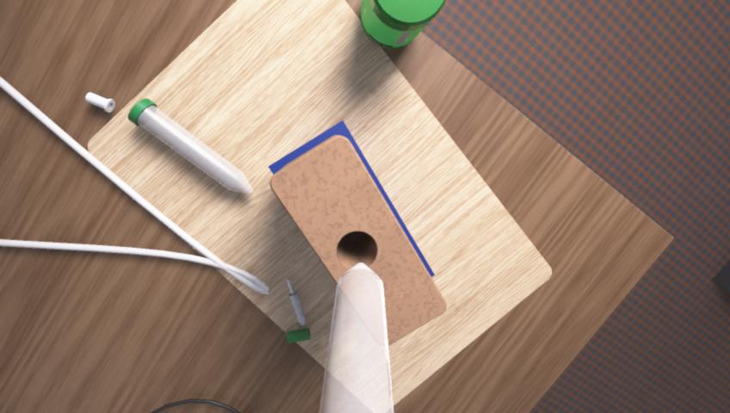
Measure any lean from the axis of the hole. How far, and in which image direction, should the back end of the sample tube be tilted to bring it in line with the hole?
7.7° to the right
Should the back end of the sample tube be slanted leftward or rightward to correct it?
It should be slanted rightward.
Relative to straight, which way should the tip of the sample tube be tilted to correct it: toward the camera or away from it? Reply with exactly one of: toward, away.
away
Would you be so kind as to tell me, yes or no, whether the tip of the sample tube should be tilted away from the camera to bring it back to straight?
Yes
